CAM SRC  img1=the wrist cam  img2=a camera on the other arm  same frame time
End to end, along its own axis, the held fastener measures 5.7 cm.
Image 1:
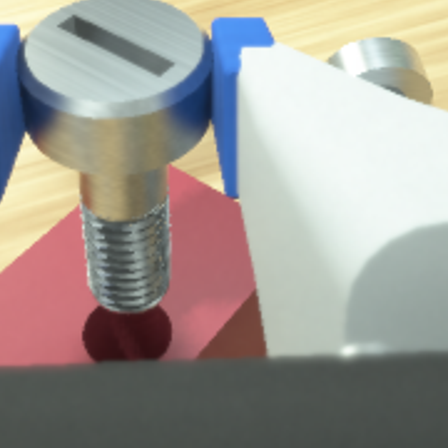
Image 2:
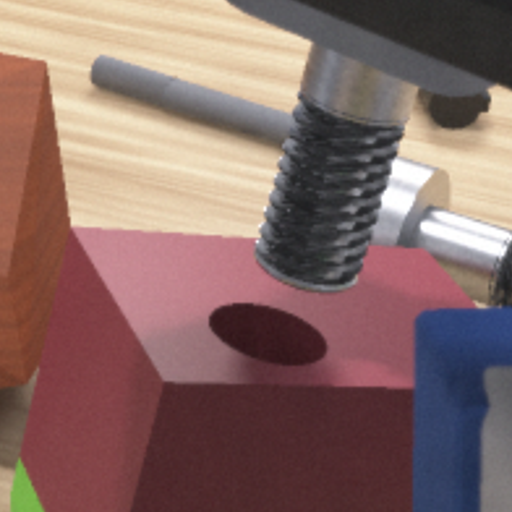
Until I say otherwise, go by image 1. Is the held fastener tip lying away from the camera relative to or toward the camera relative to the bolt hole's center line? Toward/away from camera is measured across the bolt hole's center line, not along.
away
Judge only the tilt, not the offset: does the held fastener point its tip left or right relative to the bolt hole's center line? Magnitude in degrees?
0°
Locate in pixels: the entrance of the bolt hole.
x=127, y=332
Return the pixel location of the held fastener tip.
x=130, y=282
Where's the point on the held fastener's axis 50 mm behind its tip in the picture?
x=117, y=81
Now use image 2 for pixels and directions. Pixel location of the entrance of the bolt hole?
x=268, y=333
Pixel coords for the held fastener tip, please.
x=304, y=268
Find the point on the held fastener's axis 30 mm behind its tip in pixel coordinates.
x=363, y=72
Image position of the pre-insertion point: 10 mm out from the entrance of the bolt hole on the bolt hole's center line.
x=286, y=272
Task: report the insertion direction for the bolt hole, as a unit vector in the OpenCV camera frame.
[-0.25, 0.84, 0.48]
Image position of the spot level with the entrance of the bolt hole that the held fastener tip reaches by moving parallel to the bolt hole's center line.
x=287, y=326
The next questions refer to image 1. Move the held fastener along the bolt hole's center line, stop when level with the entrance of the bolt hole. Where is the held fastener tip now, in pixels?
x=132, y=312
